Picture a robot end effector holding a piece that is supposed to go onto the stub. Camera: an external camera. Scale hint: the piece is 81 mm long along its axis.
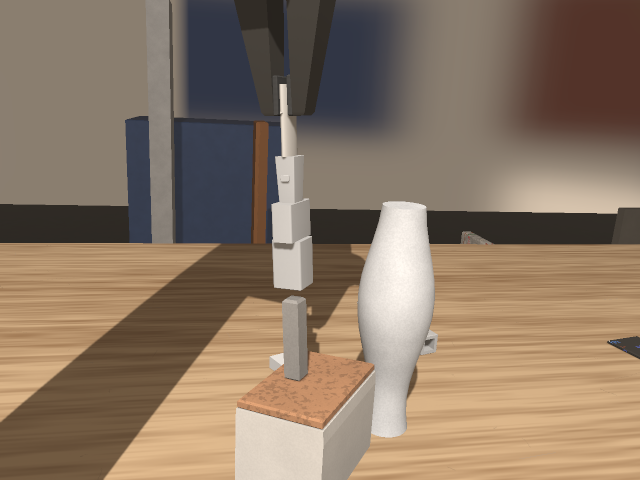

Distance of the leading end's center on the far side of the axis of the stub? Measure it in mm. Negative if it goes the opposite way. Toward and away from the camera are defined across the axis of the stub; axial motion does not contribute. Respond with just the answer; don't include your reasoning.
5.6
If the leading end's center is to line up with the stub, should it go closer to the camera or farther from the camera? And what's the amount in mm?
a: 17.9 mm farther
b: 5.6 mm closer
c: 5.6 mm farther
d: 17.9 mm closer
b
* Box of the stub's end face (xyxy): [285, 295, 302, 300]
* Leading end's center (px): (293, 285)
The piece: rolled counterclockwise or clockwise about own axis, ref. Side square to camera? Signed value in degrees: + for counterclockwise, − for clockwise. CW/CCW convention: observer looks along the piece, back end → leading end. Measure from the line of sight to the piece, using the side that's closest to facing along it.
-26
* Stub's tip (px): (294, 297)
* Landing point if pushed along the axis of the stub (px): (293, 293)
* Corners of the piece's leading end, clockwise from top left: (273, 288), (286, 279), (313, 282), (301, 291)
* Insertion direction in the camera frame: [0.02, 0.98, 0.22]
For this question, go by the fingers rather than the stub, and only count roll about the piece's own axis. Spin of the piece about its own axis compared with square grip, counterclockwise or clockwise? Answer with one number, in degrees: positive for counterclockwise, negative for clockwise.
4
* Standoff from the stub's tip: 3.8 mm
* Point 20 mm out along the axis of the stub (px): (292, 250)
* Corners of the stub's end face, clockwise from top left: (285, 299), (291, 295), (302, 296), (296, 300)
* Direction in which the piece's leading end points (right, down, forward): [0.02, 0.98, 0.21]
